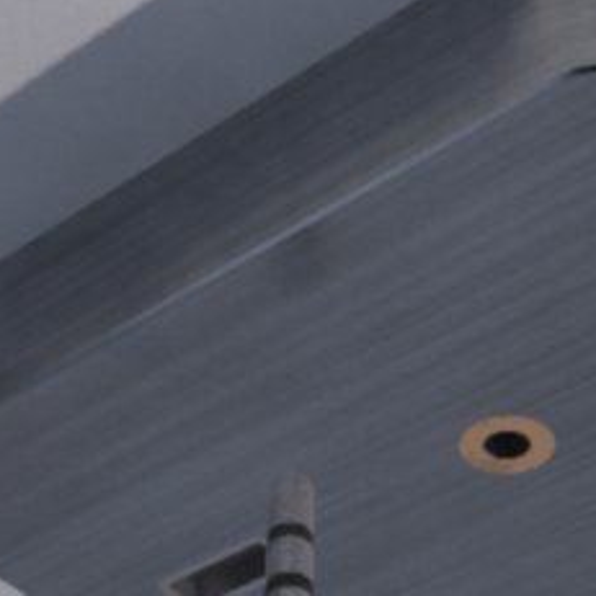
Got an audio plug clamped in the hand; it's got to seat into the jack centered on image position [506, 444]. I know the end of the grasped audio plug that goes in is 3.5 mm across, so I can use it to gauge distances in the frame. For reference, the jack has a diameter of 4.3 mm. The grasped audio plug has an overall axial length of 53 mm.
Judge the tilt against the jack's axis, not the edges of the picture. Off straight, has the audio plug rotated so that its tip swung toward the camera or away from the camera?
Away from the camera
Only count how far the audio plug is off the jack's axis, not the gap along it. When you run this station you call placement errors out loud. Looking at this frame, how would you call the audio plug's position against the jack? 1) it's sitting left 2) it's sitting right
1
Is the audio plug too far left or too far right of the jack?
left
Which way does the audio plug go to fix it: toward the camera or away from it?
Away from the camera, 11.6 mm.
